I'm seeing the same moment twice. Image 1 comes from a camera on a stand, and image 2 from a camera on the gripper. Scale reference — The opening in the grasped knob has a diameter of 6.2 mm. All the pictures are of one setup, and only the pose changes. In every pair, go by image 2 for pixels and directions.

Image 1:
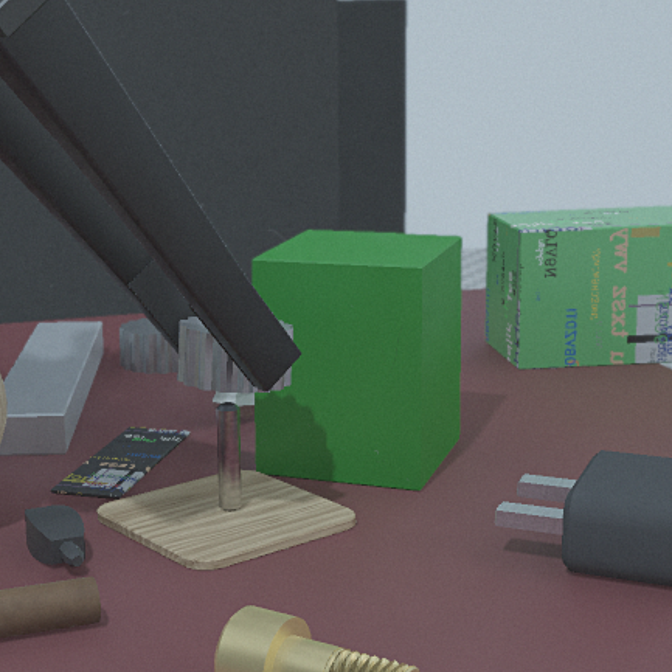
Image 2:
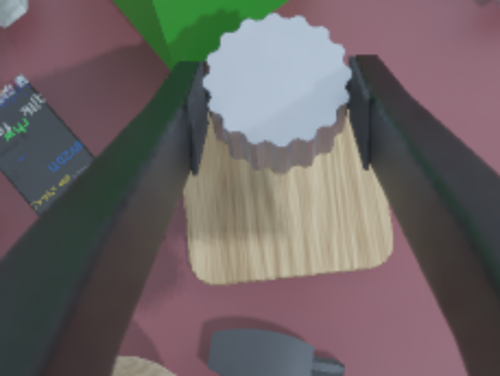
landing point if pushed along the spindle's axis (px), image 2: x=278, y=119

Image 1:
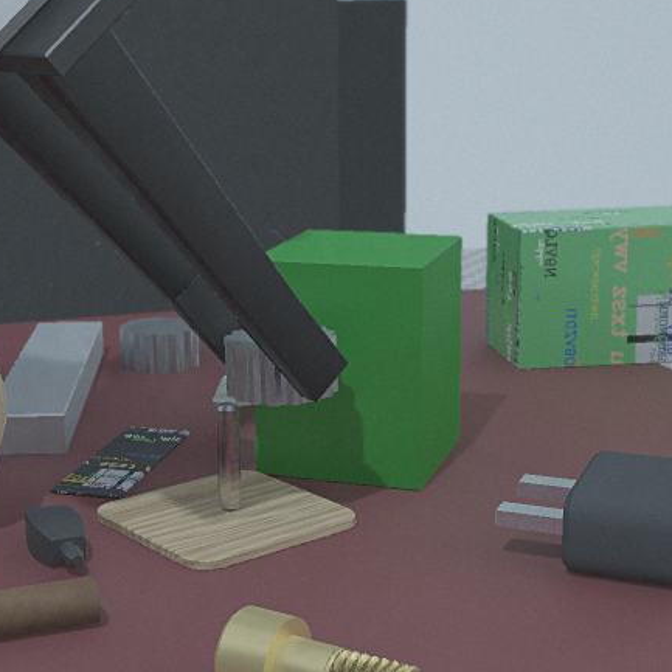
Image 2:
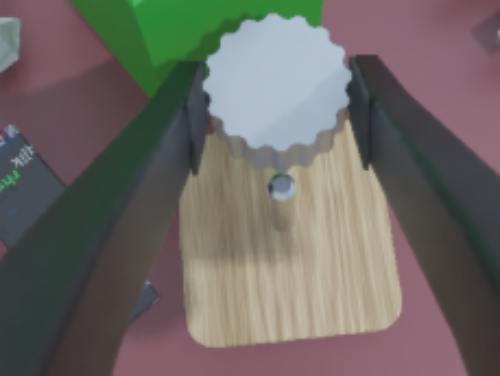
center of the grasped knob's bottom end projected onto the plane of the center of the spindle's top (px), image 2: x=278, y=109
